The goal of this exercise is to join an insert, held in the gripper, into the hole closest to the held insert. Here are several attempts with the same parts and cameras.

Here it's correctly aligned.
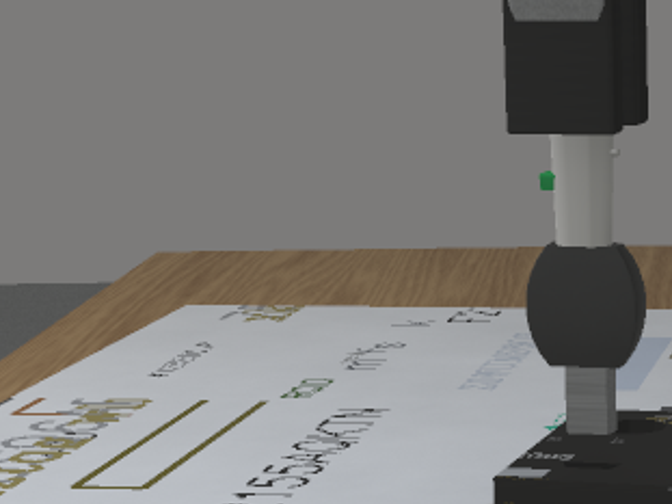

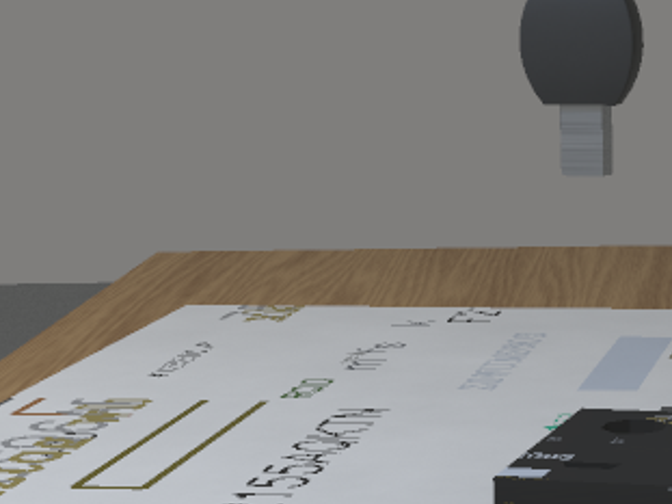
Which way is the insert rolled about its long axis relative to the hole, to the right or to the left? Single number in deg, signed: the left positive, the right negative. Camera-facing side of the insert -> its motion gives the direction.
0.0
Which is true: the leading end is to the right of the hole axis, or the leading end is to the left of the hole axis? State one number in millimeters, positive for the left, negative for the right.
-0.4
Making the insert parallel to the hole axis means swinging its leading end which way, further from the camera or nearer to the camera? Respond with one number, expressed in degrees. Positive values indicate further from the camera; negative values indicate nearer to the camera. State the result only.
-0.2
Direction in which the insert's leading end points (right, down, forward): [0.01, 0.97, 0.23]

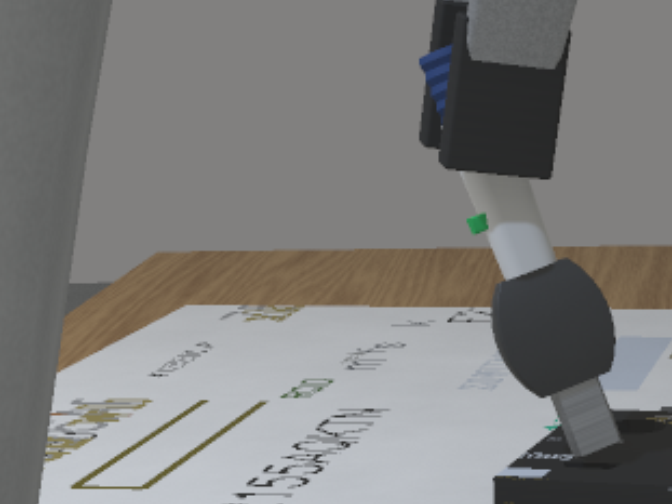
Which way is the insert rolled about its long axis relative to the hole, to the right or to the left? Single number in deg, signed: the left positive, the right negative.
-29.7
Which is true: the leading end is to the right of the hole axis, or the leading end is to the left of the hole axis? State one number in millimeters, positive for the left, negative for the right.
-2.1
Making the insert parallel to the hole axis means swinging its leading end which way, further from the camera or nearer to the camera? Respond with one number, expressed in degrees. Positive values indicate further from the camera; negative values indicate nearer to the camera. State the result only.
6.9
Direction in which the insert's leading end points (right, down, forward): [0.35, 0.93, 0.13]

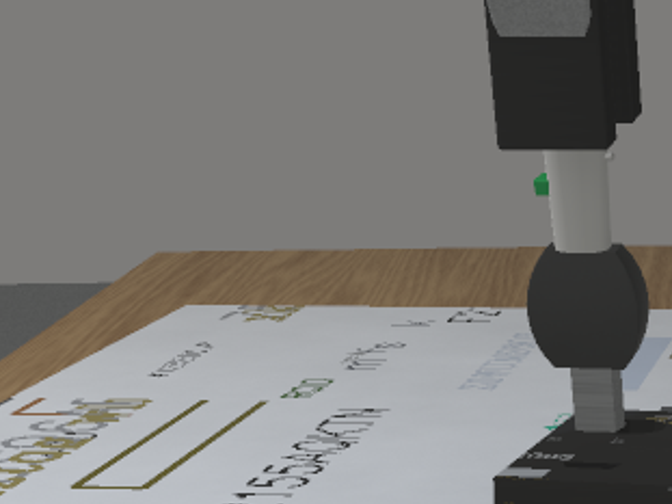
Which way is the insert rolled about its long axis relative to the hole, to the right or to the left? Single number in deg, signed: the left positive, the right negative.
0.9
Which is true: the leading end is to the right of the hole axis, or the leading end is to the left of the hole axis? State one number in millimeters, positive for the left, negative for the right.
-1.8
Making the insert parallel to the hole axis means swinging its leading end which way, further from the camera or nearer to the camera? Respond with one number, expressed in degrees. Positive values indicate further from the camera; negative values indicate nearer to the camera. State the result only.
-8.8
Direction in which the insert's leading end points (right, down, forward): [0.05, 0.92, 0.38]

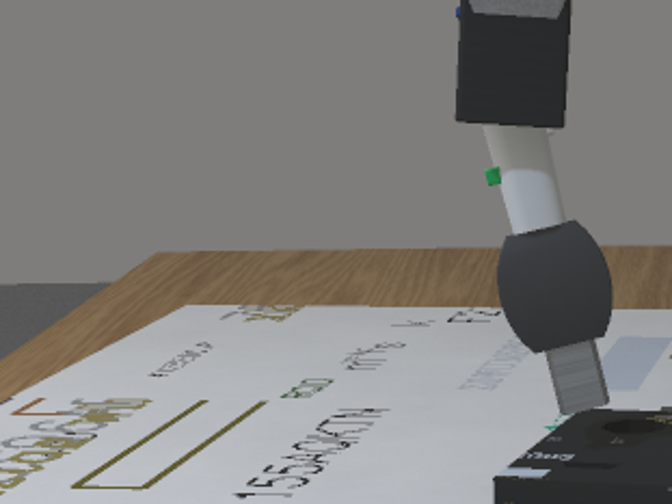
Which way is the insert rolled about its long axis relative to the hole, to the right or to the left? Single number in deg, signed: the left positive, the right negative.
-17.8
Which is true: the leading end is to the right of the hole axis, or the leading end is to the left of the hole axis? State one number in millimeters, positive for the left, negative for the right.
0.6
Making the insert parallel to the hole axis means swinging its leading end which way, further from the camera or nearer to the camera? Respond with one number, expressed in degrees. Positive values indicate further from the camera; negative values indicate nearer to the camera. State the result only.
6.2
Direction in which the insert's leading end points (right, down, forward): [0.23, 0.96, 0.14]

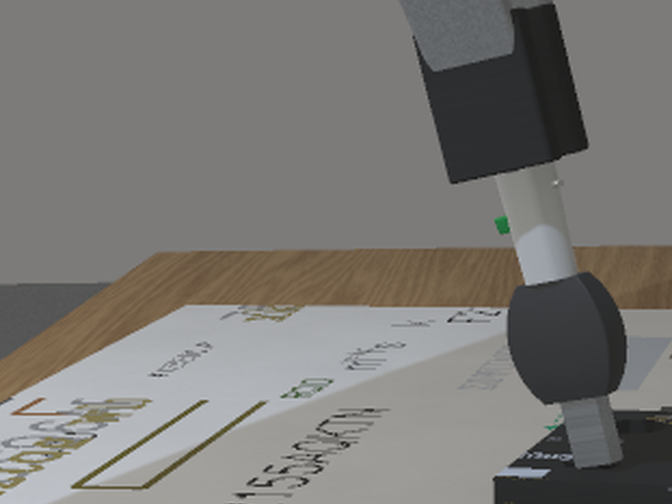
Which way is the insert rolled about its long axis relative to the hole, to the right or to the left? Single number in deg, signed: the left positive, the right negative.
13.4
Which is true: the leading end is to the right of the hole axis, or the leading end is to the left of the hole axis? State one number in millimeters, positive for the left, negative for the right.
-1.6
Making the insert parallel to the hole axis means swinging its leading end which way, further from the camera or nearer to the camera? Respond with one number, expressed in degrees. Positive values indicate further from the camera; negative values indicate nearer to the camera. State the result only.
4.1
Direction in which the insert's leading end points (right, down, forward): [0.23, 0.96, 0.17]
